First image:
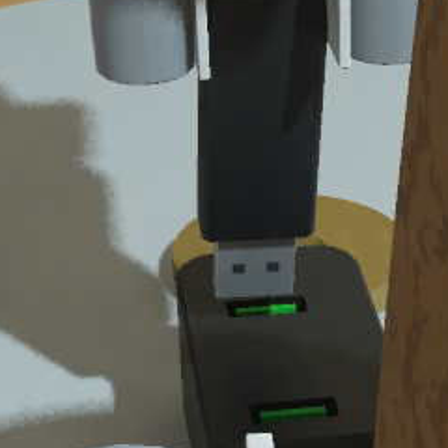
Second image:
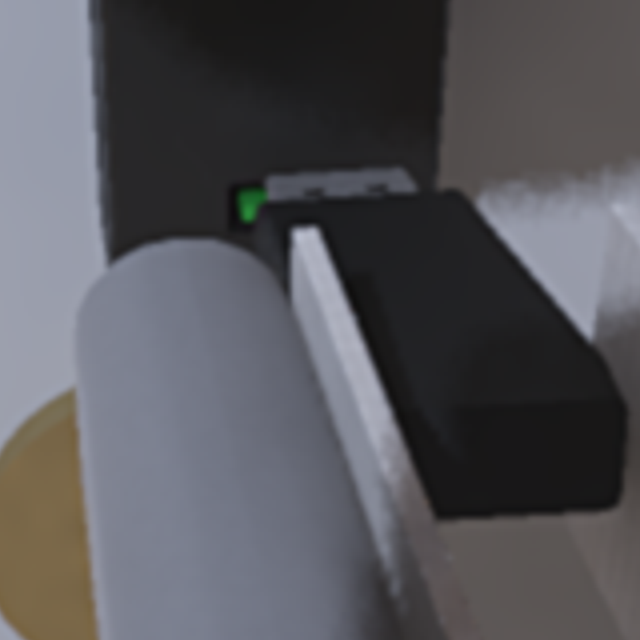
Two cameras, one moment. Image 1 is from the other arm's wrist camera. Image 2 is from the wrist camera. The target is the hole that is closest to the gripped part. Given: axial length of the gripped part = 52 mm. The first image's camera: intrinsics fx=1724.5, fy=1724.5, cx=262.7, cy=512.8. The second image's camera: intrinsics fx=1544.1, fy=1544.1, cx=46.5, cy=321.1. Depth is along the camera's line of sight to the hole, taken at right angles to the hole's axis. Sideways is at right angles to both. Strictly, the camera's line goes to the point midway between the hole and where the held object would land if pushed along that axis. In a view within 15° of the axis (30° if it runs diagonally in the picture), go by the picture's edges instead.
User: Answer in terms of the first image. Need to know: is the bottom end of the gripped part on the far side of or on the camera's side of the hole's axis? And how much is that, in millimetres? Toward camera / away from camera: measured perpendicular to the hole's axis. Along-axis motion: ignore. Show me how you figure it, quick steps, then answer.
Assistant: The first image: tip at x=252, y=288, hole at x=266, y=306
The second image: tip at x=334, y=196, hole at x=296, y=204
Let g be the gap along the axis, d the offset away from the first image's camera, and s the offset to the right in the first image
s ≈ -2.0 mm
In the first image it looks 2.9 mm out along the axis: 0.86 g + 0.5 d = 2.9
In the second image it looks 0.6 mm out along the axis: 0.47 g + 0.79 d - 0.4 s = 0.6
Solving: g = 5.4 mm, d = -3.5 mm
So: Camera's side, 3.5 mm
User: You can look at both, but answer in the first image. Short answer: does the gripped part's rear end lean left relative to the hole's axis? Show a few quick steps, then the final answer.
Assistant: Tip at x=252, y=288
30 mm back along its center line: x=259, y=122
If it were straight, that would be at x=247, y=106
The difference has a component of 11.0 px right
At about 6.95 px/mm, that's 11.0 / 6.95 = 1.6 mm
Its rear end leans asin(1.6 / 30) = 3° that way, so its tip points left
So: No
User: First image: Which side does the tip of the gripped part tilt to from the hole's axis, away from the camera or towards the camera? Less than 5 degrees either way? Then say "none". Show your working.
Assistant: If it were straight, the gripped part would be seen about 60° from end-on
It's seen about 52° from end-on
Its rear end leans 60 - 52 = 8° towards the camera, so its tip points away from the camera
So: Away
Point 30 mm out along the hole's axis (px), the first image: x=262, y=130
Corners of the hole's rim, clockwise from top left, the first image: x=224, y=301, x=303, y=295, x=308, y=311, x=228, y=318
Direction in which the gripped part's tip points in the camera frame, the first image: [-0.03, 0.70, 0.72]
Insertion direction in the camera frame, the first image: [0.02, 0.80, 0.60]
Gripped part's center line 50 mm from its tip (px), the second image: x=476, y=443
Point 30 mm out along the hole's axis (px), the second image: x=365, y=377
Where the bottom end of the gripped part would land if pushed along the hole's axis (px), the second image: x=323, y=170
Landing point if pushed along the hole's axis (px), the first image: x=253, y=318
